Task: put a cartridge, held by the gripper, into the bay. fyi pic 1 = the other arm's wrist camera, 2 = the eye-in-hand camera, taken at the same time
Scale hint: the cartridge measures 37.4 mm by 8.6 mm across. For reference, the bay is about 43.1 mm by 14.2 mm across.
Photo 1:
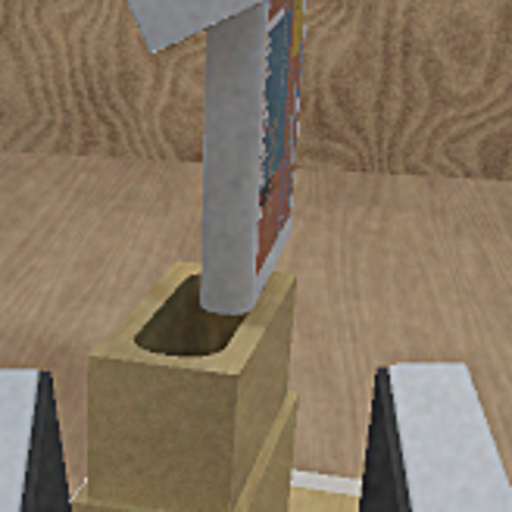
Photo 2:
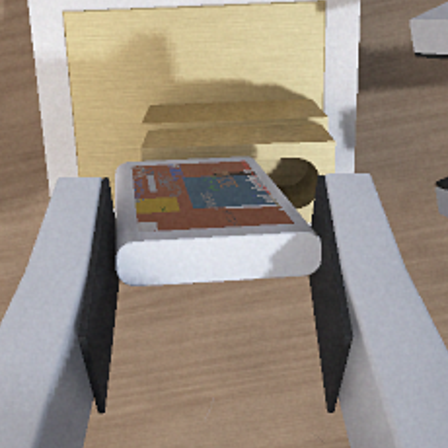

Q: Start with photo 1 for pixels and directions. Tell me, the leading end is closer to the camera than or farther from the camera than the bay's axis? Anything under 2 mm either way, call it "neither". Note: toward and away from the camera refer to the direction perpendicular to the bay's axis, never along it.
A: farther
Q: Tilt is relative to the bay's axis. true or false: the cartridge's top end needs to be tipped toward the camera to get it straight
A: false
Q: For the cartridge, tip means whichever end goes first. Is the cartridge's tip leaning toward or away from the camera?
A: It's leaning away from the camera.
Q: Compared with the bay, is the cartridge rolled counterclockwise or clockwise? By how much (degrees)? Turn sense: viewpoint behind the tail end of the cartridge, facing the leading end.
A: 1° clockwise
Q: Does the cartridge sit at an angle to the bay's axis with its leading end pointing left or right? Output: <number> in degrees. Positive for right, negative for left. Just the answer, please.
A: 1
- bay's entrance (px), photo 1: (203, 310)
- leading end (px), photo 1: (248, 267)
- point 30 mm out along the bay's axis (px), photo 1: (213, 121)
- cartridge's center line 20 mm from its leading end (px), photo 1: (253, 153)
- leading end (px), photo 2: (187, 175)
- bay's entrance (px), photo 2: (238, 185)
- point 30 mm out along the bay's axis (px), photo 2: (243, 222)
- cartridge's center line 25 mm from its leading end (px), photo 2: (198, 203)
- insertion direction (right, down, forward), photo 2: [0.02, -0.32, 0.95]
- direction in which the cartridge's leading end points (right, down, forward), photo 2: [-0.11, -0.31, 0.94]
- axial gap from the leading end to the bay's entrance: 4 mm
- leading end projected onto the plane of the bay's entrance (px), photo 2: (187, 171)
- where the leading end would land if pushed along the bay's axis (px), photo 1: (246, 289)
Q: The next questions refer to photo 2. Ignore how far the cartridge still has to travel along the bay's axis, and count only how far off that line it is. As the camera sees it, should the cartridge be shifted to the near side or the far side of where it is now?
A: the far side
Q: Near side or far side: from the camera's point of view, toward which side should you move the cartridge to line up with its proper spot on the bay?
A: Far side
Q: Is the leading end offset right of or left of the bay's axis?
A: left
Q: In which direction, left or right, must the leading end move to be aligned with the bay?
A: right
